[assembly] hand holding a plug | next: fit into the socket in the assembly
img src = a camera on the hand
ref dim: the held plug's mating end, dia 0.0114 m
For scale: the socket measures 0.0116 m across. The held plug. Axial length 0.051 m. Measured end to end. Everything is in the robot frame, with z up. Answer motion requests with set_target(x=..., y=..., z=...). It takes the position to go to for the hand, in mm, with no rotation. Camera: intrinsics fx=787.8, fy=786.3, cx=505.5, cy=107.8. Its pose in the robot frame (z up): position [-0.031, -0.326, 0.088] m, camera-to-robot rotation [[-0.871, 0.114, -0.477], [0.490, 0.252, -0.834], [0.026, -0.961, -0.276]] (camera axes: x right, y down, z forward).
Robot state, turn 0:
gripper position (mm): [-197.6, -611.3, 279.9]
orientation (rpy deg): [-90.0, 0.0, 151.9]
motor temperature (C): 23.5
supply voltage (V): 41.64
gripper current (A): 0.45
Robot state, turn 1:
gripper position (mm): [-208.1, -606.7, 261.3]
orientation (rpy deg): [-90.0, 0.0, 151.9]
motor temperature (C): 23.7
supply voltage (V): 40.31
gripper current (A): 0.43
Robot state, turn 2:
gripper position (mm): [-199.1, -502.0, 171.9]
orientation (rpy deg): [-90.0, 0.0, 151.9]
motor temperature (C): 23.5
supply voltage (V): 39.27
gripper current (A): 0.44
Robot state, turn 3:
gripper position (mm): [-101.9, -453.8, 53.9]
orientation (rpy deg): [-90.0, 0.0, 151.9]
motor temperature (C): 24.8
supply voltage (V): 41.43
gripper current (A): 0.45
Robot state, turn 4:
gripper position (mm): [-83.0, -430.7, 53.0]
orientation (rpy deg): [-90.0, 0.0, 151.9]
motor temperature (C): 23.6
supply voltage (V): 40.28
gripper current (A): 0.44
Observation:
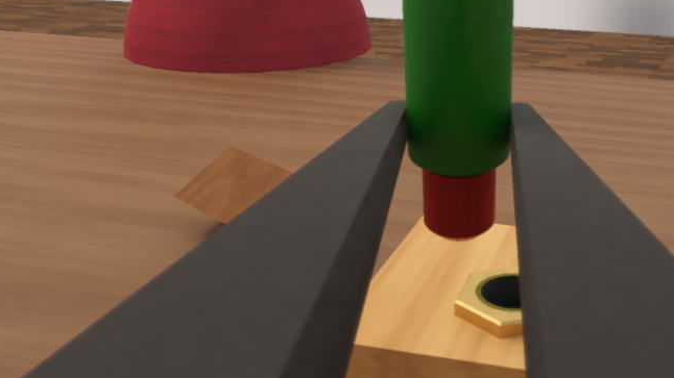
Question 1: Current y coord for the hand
-430.7
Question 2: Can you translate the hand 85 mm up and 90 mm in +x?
set_target(x=7.0, y=-430.7, z=138.0)
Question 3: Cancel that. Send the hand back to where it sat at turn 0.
set_target(x=-197.6, y=-611.3, z=279.9)
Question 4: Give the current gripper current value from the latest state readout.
0.44 A
